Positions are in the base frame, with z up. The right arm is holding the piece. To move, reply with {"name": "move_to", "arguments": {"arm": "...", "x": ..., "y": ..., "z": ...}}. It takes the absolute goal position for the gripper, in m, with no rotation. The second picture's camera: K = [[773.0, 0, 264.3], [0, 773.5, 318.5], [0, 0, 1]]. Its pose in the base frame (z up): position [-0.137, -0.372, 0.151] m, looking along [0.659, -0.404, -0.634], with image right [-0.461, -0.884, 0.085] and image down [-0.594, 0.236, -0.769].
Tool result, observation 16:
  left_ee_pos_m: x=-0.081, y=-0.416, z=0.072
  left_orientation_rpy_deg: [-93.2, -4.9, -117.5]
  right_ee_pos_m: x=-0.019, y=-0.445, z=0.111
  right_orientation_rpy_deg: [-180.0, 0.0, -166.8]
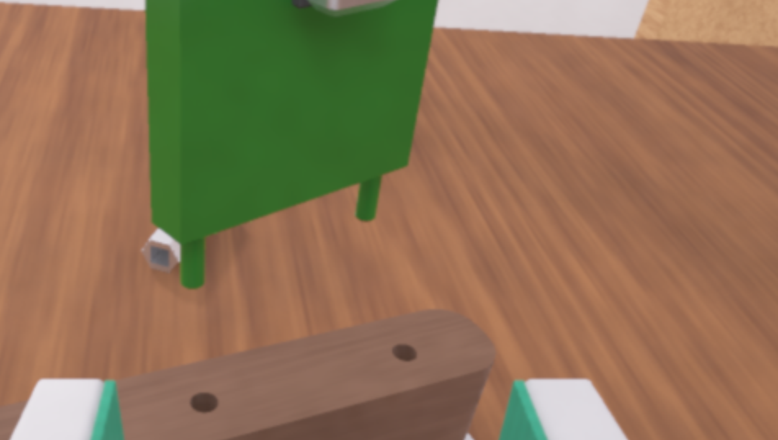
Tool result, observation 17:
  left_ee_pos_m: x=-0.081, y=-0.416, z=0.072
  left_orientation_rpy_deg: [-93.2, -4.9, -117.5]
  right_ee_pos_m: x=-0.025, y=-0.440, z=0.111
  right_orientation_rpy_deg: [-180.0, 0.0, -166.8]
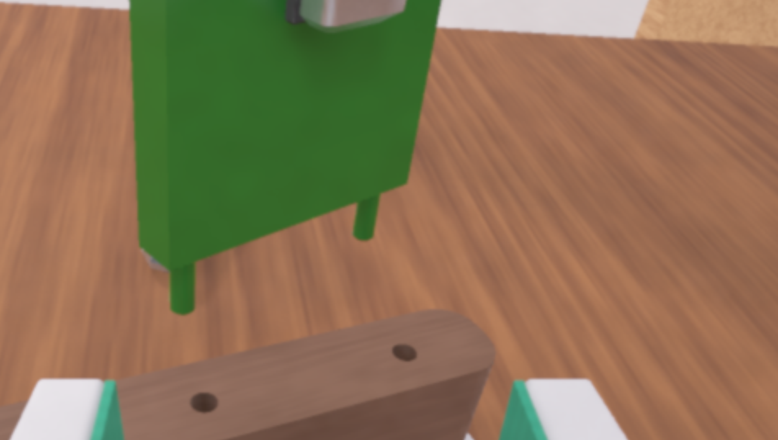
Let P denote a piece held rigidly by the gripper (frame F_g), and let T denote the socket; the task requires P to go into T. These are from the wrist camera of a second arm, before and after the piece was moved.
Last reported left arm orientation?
[-93.2, -4.9, -117.5]

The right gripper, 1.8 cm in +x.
{"name": "move_to", "arguments": {"arm": "right", "x": -0.007, "y": -0.440, "z": 0.111}}

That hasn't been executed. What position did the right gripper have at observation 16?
x=-0.019, y=-0.445, z=0.111

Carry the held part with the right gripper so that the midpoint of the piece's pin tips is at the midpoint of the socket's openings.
{"name": "move_to", "arguments": {"arm": "right", "x": -0.036, "y": -0.444, "z": 0.090}}
